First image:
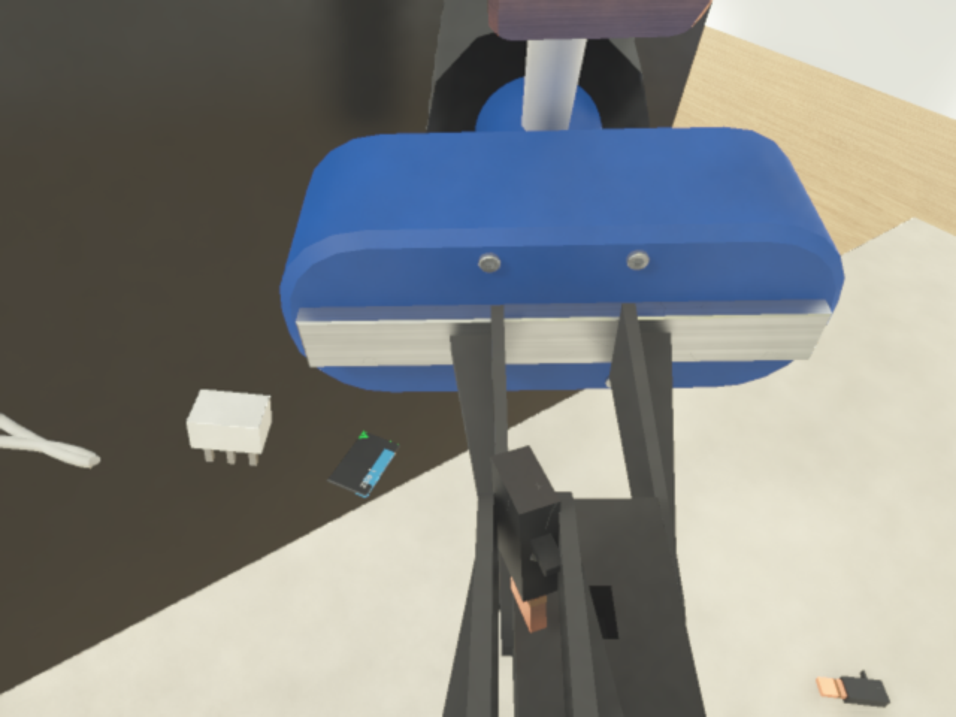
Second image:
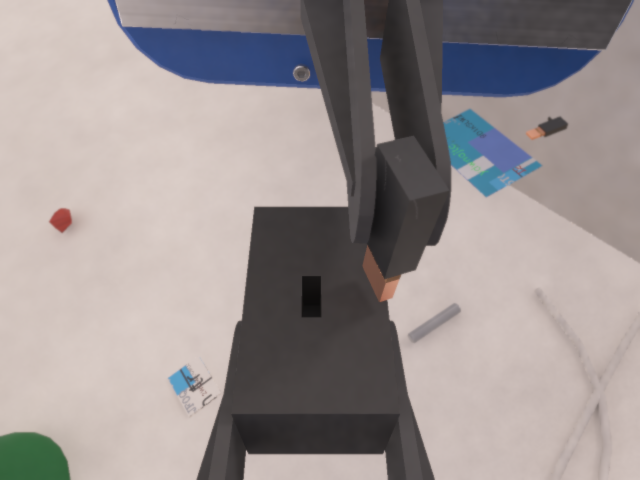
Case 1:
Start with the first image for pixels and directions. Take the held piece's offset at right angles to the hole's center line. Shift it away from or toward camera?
Away
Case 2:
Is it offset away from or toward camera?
Toward
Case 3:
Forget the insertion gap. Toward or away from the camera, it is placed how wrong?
Too much toward the camera
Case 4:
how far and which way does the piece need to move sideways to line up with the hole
11.8 mm right
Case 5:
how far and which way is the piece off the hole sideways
11.8 mm left
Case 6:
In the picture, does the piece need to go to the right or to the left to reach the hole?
It needs to go to the right.
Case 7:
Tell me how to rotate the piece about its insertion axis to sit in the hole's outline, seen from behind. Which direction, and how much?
Clockwise, 19 degrees
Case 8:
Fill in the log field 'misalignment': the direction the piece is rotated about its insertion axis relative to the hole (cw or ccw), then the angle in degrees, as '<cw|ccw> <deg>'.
ccw 19
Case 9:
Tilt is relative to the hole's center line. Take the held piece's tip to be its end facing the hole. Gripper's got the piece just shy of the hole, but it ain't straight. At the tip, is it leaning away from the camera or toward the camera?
Toward
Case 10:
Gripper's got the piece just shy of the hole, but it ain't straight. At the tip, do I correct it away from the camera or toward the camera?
Away
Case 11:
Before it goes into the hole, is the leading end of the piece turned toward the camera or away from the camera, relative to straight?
toward
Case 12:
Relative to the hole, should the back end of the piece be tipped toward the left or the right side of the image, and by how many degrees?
Toward the right side, 3 degrees
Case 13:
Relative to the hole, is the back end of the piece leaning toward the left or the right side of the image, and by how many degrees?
Toward the left side, 3 degrees
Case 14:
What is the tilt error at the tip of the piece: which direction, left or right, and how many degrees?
Right, 3°
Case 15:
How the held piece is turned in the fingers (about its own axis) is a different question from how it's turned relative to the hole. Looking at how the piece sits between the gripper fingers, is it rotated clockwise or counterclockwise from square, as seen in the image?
Counterclockwise
